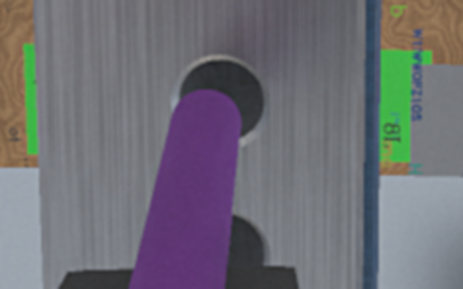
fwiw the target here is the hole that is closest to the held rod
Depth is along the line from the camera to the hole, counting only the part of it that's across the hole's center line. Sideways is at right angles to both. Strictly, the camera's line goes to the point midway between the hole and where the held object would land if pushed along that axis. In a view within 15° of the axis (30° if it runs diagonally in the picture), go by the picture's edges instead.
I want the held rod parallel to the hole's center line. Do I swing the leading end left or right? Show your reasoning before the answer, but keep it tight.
Leading end at (205, 123)
30 mm back along its center line: (180, 272)
If it were straight, that would be at (141, 268)
The difference has a component of 37.1 px right
At about 12.16 px/mm, that's 37.1 / 12.16 = 3.1 mm
Its tail end leans asin(3.1 / 30) = 6° that way, so its leading end points left
So: Right

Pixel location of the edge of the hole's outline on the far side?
(204, 140)

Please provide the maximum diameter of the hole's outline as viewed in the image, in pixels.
87 px

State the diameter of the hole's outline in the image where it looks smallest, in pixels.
82 px

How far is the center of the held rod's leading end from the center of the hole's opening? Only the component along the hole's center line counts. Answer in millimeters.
7.6 mm

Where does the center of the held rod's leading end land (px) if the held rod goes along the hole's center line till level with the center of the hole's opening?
(217, 96)
